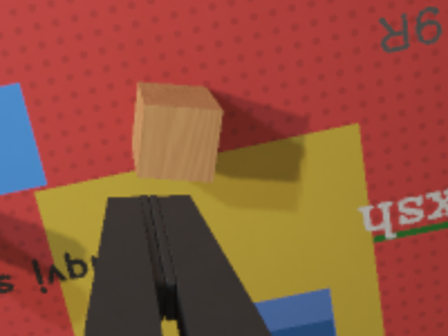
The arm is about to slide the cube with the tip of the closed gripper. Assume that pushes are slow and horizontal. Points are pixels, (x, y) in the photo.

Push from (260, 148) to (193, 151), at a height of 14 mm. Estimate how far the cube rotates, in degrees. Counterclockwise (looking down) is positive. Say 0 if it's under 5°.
-26
